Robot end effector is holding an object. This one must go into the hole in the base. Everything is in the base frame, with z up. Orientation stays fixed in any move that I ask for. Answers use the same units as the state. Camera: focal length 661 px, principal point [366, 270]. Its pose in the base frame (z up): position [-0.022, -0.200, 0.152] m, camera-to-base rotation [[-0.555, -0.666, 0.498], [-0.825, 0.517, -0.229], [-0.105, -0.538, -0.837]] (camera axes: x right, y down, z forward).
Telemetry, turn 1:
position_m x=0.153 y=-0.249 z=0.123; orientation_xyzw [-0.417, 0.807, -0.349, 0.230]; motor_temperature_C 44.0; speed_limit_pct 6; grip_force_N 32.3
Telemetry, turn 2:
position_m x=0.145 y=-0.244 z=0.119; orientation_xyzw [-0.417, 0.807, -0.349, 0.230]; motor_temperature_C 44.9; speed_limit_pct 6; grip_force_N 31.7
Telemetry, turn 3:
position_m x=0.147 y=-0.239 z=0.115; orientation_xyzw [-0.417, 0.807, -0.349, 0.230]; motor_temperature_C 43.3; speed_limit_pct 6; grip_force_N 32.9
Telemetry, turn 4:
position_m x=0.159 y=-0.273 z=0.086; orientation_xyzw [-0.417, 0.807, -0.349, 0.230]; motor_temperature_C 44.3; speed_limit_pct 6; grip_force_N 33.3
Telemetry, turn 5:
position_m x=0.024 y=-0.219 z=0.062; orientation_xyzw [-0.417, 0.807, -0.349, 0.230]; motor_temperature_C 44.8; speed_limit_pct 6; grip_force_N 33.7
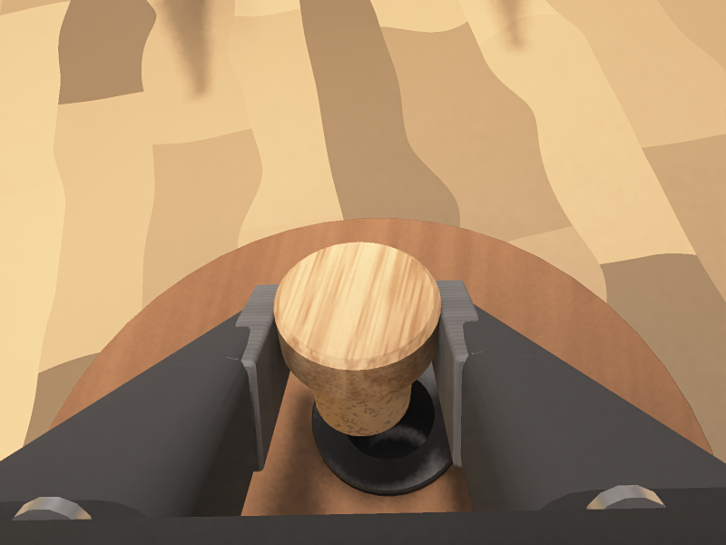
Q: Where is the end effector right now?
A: x=0.024 y=-0.219 z=0.062

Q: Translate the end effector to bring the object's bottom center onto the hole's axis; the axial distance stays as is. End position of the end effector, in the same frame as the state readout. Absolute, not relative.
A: x=0.024 y=-0.223 z=0.062

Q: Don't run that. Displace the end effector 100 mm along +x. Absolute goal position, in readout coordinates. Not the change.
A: x=0.124 y=-0.219 z=0.062

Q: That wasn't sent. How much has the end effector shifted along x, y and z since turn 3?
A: x=-0.123 y=0.020 z=-0.053

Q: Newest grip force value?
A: 33.7 N
